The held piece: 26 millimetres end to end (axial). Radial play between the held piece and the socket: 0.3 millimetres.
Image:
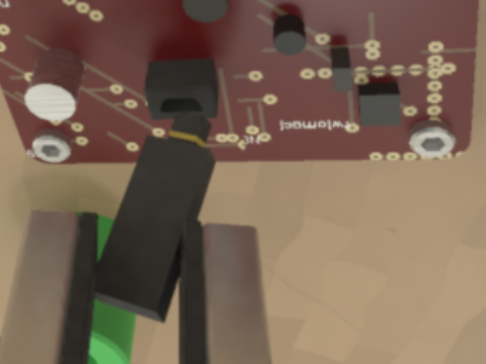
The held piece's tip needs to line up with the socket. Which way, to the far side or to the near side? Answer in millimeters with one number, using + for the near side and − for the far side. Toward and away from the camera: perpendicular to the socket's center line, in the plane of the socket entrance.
0
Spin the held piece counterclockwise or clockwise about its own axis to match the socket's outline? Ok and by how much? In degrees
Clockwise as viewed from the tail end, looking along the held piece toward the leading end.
2° clockwise
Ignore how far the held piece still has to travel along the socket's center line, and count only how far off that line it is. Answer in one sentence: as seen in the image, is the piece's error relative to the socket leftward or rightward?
Its error is rightward.
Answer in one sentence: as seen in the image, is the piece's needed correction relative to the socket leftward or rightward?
Its needed correction is leftward.
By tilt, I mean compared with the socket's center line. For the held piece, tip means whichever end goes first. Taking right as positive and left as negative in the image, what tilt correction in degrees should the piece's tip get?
-13°
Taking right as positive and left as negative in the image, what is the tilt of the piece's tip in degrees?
13°
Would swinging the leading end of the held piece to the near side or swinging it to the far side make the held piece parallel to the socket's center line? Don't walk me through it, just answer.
Far side
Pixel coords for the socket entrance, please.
(180, 105)
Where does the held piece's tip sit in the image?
(192, 117)
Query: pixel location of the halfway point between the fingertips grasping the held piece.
(139, 246)
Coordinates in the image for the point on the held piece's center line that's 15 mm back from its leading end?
(156, 219)
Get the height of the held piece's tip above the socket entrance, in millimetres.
2
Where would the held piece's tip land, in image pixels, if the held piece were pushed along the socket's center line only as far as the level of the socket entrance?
(193, 105)
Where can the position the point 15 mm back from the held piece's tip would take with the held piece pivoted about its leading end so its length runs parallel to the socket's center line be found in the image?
(184, 208)
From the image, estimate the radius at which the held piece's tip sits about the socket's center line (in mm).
2
